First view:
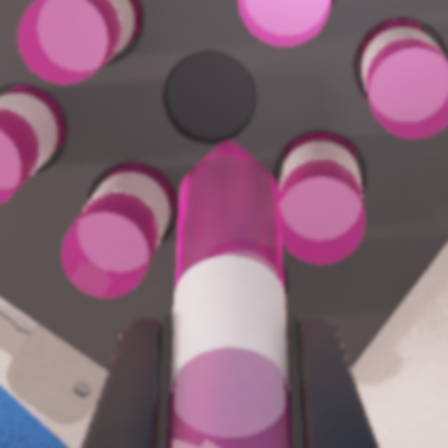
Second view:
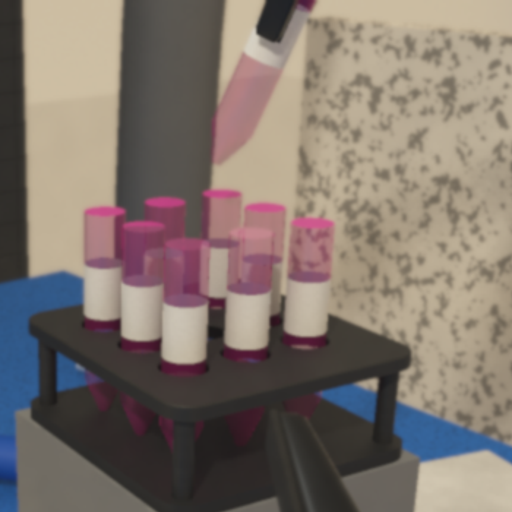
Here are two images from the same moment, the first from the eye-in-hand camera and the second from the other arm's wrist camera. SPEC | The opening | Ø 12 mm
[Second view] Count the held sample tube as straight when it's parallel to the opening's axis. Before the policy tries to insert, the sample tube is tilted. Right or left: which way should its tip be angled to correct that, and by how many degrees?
Right, 22 degrees
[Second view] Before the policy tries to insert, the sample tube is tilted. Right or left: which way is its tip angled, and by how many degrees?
Left, 22 degrees
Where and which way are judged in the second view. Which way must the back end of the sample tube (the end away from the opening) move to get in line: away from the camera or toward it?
Away from the camera
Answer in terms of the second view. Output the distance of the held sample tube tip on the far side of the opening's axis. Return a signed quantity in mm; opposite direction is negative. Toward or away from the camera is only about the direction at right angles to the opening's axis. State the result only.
4
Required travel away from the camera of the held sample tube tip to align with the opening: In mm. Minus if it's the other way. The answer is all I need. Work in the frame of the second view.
-4
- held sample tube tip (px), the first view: (229, 151)
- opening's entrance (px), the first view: (209, 98)
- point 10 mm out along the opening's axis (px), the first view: (204, 107)
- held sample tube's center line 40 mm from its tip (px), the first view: (229, 387)
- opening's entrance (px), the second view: (202, 331)
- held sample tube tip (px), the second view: (216, 163)
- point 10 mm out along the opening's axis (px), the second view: (203, 294)
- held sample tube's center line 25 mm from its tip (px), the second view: (260, 67)
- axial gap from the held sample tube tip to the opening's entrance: 42 mm
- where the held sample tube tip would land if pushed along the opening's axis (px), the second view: (209, 326)
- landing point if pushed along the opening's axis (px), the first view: (246, 101)
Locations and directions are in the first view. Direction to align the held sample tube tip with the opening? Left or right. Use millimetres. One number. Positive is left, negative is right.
5
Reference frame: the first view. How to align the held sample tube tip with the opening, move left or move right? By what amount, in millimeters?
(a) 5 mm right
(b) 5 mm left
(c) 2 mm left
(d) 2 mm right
b
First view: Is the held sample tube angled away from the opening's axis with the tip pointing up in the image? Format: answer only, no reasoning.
yes
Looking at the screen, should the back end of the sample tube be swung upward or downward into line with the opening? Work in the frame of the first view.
upward
